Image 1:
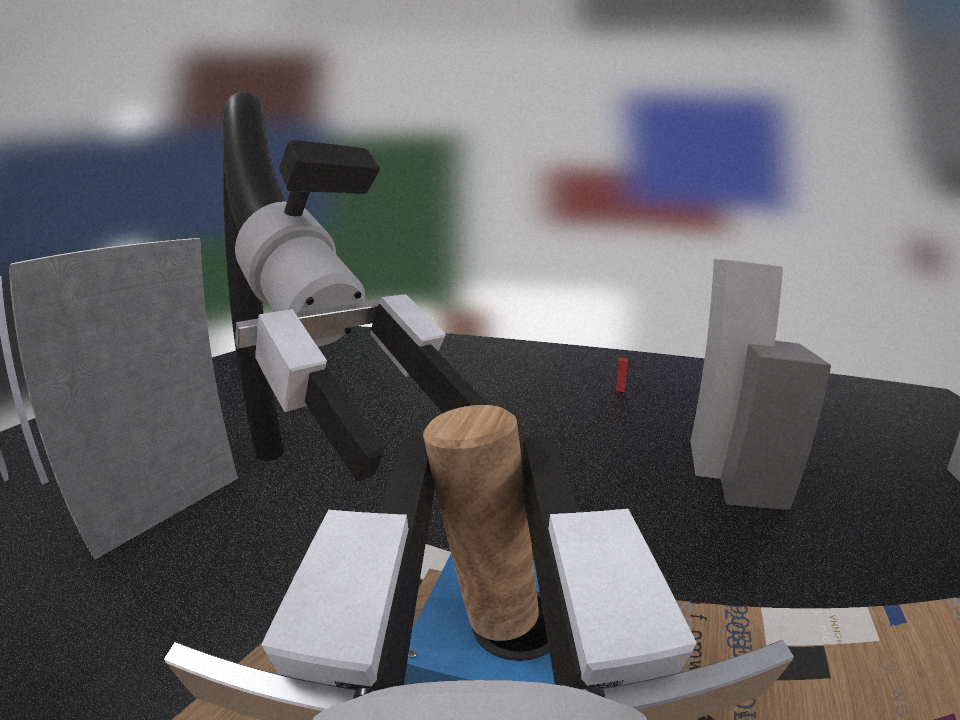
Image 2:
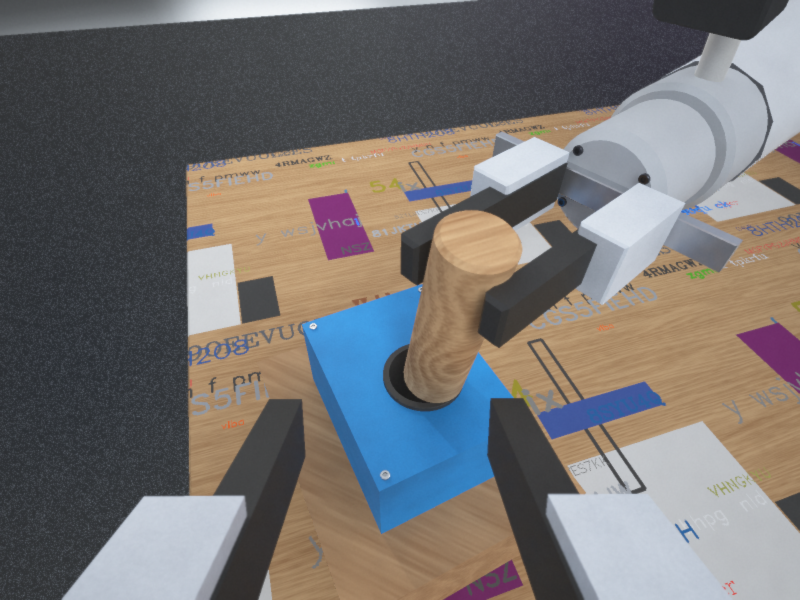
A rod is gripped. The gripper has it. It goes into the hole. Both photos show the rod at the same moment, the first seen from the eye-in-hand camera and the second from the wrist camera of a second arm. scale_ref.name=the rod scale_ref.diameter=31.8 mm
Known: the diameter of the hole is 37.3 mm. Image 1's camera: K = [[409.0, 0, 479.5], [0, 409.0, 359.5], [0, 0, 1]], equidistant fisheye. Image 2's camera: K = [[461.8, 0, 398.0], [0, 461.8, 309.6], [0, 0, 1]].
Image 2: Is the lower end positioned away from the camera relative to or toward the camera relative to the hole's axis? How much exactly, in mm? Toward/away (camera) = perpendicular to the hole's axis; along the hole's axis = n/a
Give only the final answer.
5 mm toward
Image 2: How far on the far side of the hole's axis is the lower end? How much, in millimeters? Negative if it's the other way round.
-5
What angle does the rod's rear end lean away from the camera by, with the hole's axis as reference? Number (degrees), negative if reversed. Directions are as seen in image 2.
-6
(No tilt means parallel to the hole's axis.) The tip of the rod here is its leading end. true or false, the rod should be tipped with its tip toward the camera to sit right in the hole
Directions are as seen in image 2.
true
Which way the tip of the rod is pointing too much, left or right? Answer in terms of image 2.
It points too much to the left.
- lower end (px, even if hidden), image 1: (504, 616)
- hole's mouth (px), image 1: (519, 620)
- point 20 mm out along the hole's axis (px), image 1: (521, 593)
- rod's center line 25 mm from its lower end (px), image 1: (497, 581)
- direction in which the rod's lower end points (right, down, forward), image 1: [0.15, 0.96, 0.26]
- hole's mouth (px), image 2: (423, 373)
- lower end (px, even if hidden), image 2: (433, 376)
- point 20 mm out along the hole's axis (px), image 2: (425, 349)
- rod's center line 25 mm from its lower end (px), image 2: (441, 351)
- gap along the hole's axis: 4 mm
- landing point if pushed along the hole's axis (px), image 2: (432, 381)
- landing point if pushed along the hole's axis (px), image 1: (503, 621)
